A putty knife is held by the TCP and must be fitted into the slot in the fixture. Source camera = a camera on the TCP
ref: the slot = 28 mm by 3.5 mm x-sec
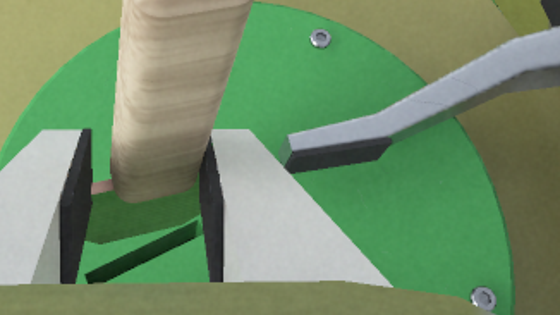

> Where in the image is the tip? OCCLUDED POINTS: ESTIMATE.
[141, 232]
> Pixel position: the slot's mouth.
[145, 253]
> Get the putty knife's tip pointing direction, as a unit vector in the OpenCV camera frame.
[-0.11, 0.59, 0.80]
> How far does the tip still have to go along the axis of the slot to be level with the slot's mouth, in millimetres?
Unclear when looking along the axis: roughly 4 to 23 mm. A side view would settle it.
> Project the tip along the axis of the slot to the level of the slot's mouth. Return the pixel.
[142, 245]
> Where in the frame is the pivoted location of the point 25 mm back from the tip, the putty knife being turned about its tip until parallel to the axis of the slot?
[138, 201]
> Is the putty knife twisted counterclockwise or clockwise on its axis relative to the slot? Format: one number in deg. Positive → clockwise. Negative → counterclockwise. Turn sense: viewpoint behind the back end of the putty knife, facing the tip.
11
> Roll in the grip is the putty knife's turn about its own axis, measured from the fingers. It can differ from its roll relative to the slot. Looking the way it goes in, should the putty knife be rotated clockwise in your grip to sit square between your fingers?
Yes
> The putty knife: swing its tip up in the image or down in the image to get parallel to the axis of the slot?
Up
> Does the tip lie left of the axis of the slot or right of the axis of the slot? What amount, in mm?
Left, 1 mm
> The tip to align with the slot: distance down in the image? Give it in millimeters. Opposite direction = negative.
2
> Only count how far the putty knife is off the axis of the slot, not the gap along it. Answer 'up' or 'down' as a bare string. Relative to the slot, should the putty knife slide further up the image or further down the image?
down
